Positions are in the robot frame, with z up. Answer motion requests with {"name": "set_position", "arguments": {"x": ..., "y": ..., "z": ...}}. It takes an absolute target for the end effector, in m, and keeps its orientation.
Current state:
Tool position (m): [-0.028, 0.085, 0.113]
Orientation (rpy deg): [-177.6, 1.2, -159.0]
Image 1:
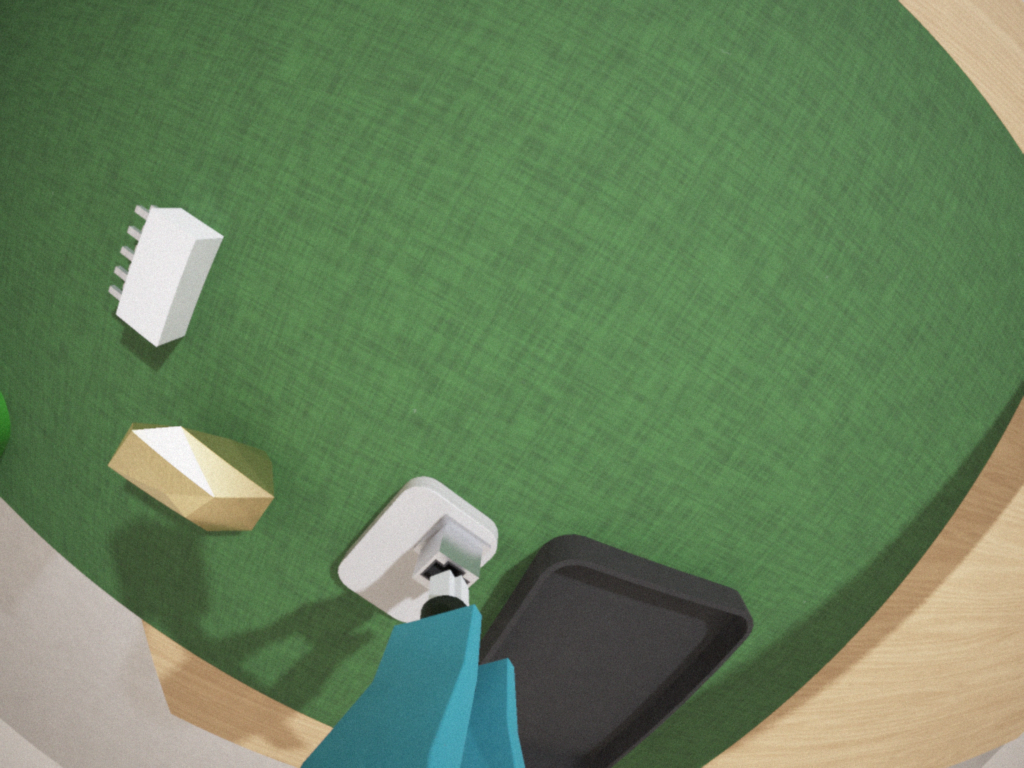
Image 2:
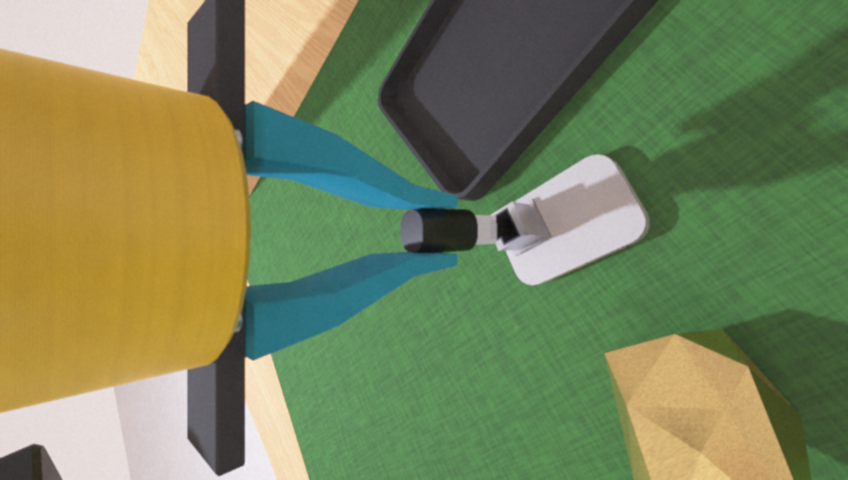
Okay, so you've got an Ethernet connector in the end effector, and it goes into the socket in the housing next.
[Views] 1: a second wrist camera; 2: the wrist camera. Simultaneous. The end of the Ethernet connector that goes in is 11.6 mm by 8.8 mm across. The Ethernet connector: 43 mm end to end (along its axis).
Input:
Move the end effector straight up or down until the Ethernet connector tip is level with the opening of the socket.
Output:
{"name": "set_position", "arguments": {"x": -0.028, "y": 0.085, "z": 0.106}}
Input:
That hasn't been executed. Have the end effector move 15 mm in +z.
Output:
{"name": "set_position", "arguments": {"x": -0.028, "y": 0.085, "z": 0.128}}
